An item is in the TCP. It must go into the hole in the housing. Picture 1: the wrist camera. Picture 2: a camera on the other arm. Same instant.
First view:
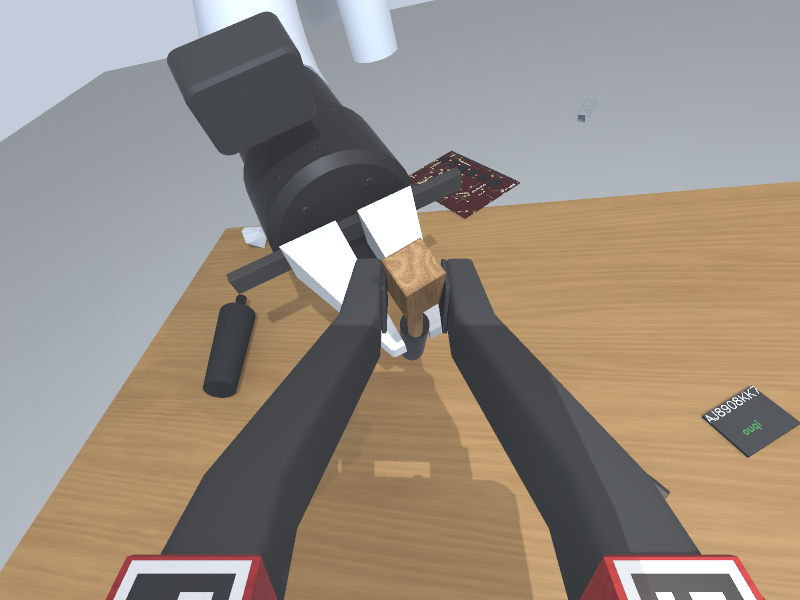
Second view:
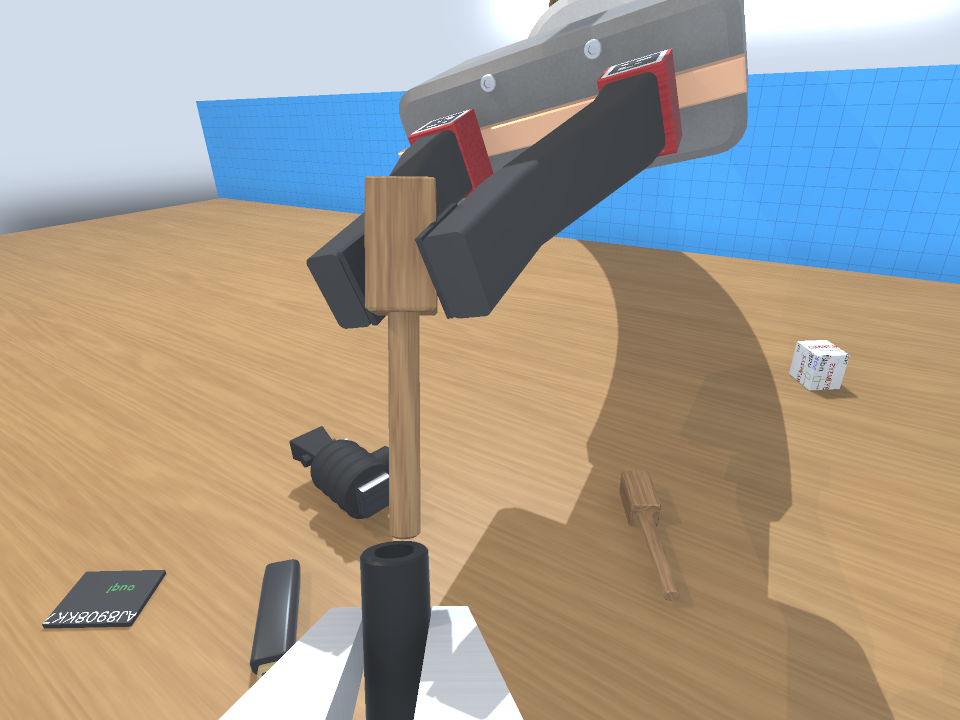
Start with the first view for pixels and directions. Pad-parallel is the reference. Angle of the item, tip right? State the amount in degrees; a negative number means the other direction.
2
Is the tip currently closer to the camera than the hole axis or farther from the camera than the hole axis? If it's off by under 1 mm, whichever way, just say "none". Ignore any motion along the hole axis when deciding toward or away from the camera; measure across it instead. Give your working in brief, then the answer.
The first view: tip at (415, 330), hole at (414, 323)
The second view: tip at (405, 535), hole at (394, 551)
Let g be the gap along the axis, d the offset away from the first view's camera, and s the offset to the right in the first view
s ≈ 0.5 mm
In the first view it looks -2.7 mm out along the axis: 0.28 g + 0.96 d - 0.01 s = -2.7
In the second view it looks 2.6 mm out along the axis: 0.95 g - 0.22 d + 0.22 s = 2.6
Solving: g = 1.8 mm, d = -3.3 mm
Answer: Closer
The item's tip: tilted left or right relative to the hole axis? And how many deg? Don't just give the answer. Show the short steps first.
Tip at (415, 330)
50 mm back along its center line: (414, 285)
If it were straight, that would be at (421, 285)
The difference has a component of 7.1 px left
At about 3.49 px/mm, that's 7.1 / 3.49 = 2.0 mm
Its rear end leans asin(2.0 / 50) = 2° that way, so its tip points right
Answer: 2° right
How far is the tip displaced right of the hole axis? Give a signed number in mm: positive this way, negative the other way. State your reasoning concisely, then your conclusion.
Tip at (415, 330), hole at (414, 323)
Gap along the axis ≈ 1.8 mm
Pushed straight in, it lands at (415, 332)
Its miss has a component of 1.3 px right
Scale that way ≈ 2.49 px/mm
Offset = 1.3 / 2.49 = 0.5 mm
Answer: 0.5
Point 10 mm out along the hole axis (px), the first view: (415, 316)
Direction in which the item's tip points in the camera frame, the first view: [0.04, 0.33, 0.94]
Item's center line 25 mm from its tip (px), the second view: (404, 398)
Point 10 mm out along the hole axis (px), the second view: (392, 494)
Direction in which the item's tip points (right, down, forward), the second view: [0.00, 1.00, 0.01]
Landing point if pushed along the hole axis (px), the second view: (405, 545)
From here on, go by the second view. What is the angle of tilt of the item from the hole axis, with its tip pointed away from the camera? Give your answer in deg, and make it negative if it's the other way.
1
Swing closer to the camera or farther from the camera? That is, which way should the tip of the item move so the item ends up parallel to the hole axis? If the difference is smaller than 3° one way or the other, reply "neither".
neither
